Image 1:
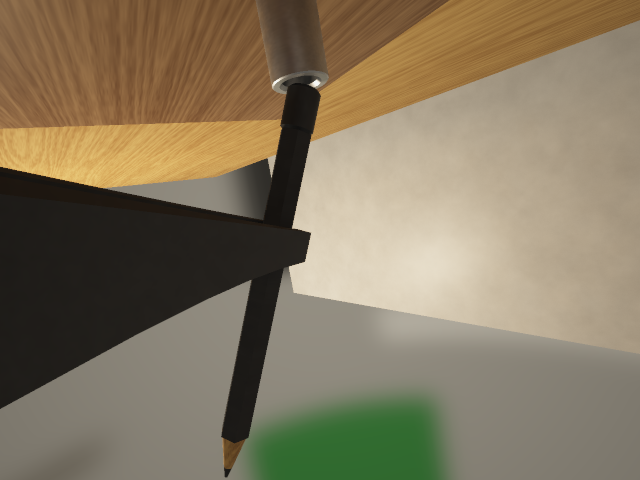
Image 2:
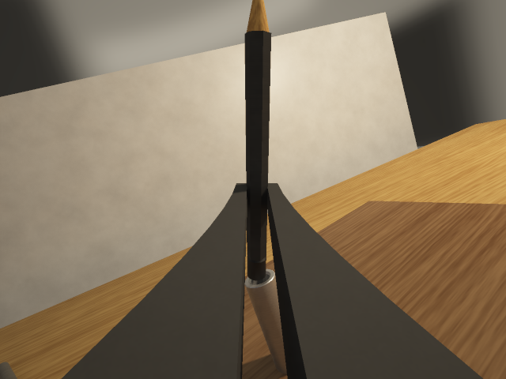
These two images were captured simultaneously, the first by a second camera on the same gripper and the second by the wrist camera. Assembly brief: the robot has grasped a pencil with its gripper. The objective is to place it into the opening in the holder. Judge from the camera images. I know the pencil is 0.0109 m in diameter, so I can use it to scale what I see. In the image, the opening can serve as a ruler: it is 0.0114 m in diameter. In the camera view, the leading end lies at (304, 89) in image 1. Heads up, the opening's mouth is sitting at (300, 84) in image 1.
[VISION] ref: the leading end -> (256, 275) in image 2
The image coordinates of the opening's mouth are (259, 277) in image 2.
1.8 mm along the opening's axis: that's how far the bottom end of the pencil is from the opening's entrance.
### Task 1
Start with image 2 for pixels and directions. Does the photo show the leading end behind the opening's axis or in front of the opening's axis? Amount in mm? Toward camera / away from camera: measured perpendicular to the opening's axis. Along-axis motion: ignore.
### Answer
0.3 mm behind
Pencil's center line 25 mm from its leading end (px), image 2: (256, 238)
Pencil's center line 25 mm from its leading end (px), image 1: (289, 166)
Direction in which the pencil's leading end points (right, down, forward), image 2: [0.00, 0.93, 0.37]
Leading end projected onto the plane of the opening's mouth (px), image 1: (303, 83)
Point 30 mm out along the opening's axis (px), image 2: (242, 230)
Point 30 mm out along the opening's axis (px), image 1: (317, 177)
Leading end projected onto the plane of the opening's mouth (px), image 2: (257, 278)
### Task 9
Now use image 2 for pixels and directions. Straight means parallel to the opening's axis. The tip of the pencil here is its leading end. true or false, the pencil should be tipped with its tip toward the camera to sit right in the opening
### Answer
true
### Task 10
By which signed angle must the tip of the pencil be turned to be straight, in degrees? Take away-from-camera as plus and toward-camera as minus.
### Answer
-16°
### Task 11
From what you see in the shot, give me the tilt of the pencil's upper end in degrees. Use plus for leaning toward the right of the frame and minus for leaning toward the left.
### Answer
16°
